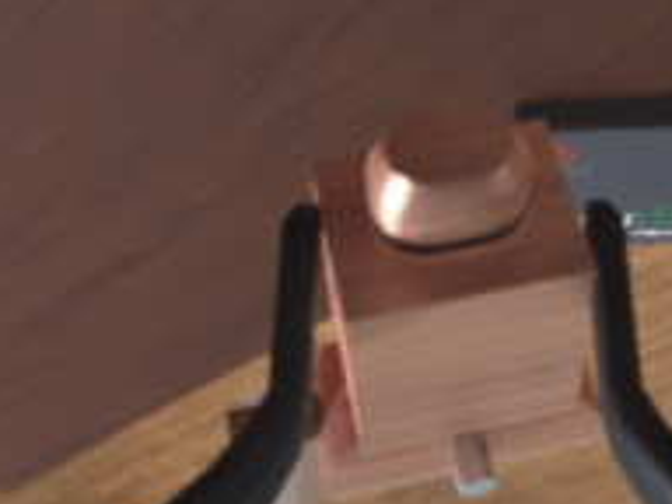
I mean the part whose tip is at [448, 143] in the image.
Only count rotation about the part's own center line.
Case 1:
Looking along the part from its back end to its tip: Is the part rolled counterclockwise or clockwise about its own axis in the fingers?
clockwise
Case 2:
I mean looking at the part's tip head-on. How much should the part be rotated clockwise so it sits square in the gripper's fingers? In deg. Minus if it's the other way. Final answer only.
+13
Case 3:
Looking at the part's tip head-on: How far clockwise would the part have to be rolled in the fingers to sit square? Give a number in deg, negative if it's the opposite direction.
+13
